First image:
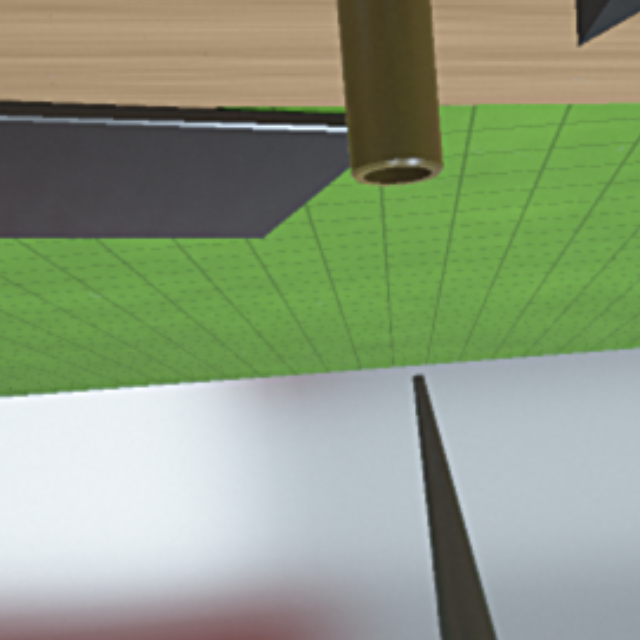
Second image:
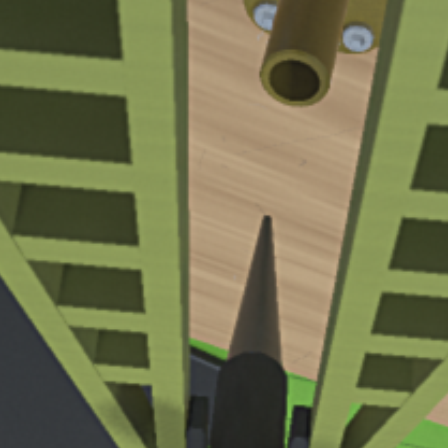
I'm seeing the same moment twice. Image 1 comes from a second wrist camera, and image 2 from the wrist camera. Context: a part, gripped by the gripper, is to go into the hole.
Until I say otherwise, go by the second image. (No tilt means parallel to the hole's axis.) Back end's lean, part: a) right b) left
a
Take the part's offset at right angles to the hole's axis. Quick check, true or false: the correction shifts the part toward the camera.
True
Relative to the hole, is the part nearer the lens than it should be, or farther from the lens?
Farther
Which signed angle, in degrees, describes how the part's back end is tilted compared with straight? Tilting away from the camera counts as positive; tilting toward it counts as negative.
-21°
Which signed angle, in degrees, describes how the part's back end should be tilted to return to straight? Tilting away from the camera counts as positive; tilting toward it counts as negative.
+21°
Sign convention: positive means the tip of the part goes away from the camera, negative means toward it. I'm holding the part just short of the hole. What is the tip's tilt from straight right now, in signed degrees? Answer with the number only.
21
